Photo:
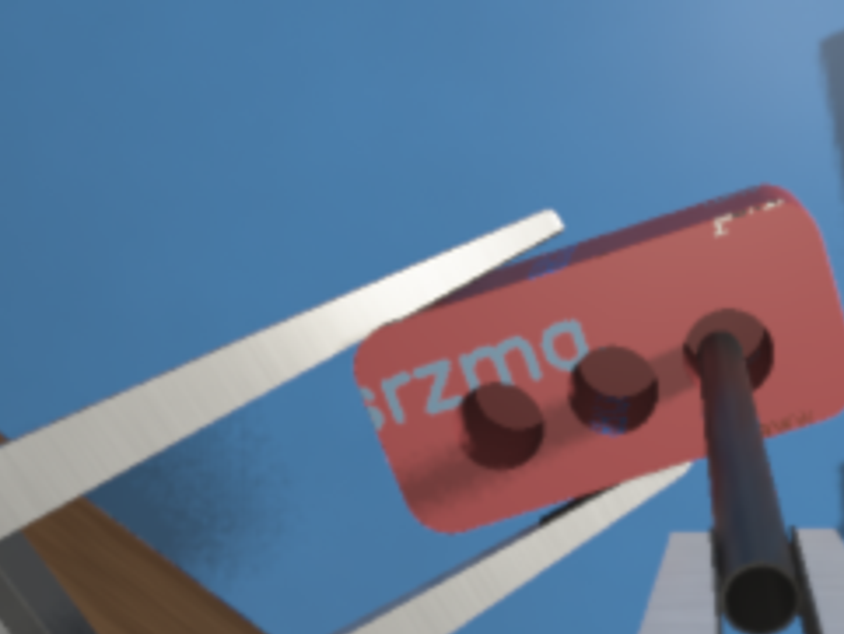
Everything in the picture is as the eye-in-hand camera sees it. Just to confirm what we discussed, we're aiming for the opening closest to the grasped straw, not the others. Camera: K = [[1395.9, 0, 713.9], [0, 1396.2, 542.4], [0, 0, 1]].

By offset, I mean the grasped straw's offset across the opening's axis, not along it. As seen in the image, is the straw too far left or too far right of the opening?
Too far left

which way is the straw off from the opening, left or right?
left

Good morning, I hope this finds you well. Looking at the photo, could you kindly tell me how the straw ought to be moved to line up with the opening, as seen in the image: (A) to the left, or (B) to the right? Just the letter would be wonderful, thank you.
B
